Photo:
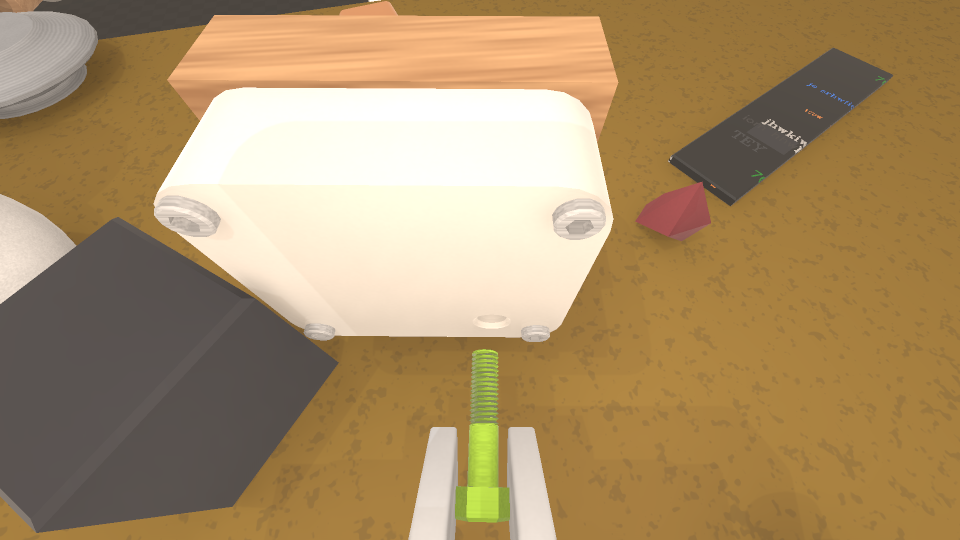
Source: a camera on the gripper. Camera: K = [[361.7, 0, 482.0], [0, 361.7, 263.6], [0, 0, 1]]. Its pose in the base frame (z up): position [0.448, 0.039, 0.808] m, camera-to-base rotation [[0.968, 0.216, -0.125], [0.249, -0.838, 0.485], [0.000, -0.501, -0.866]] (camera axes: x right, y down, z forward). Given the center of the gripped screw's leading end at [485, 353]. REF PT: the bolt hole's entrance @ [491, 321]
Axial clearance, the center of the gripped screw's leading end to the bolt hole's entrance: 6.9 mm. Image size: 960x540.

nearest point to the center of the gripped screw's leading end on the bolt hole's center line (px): [491, 351]
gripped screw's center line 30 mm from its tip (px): [482, 517]
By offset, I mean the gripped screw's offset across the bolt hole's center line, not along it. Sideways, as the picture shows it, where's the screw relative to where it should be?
Too far left
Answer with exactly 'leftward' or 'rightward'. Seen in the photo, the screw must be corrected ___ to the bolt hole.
rightward
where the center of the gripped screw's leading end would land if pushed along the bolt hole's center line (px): [485, 323]
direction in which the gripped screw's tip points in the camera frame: [0.02, -0.86, 0.52]
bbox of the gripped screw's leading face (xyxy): [472, 348, 498, 357]
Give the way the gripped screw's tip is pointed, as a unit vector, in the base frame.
[-0.23, 0.97, -0.02]
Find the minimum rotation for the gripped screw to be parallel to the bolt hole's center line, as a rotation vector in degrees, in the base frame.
[1, 0, 1]
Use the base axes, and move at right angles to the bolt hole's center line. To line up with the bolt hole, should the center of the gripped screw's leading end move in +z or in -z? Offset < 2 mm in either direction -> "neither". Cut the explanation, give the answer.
neither
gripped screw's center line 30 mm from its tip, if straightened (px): [484, 517]
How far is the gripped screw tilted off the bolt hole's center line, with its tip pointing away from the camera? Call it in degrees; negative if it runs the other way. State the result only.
1
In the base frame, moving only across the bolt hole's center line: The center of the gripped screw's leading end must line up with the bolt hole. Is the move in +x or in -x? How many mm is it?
+x, 1.4 mm
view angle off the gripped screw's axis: 73 deg
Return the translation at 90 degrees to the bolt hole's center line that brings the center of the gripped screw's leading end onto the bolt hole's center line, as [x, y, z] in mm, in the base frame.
[1.4, 0.4, 0.9]
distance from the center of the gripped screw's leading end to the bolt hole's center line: 1.7 mm
